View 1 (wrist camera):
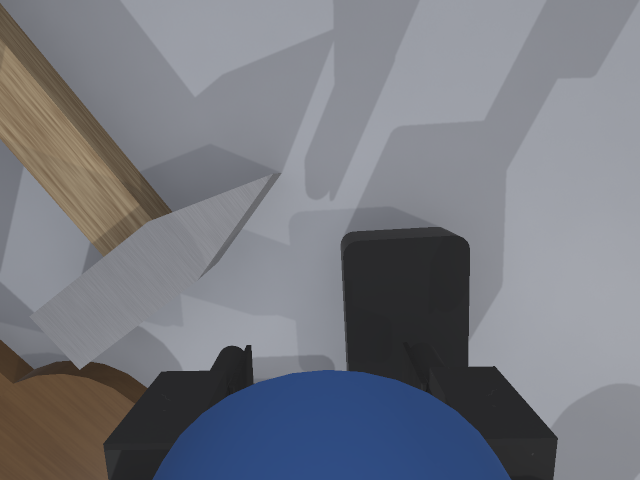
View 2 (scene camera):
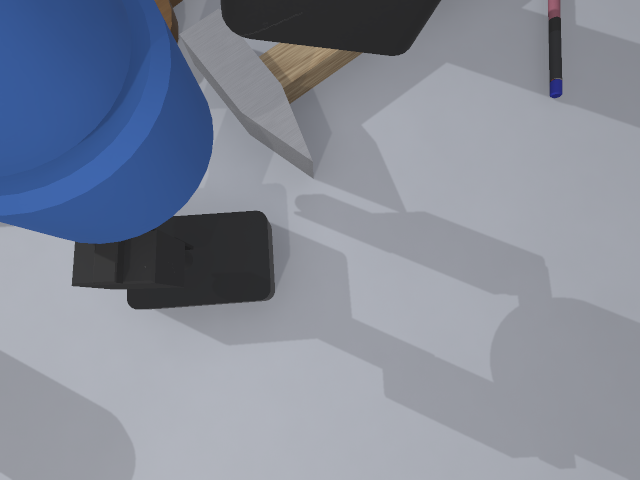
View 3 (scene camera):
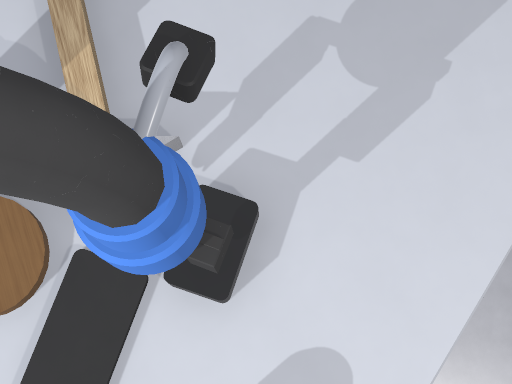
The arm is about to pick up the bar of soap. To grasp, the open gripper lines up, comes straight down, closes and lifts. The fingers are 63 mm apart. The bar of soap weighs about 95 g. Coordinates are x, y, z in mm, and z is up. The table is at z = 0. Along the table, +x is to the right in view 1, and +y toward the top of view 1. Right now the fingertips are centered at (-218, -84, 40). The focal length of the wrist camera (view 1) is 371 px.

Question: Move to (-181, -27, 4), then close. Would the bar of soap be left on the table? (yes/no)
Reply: no
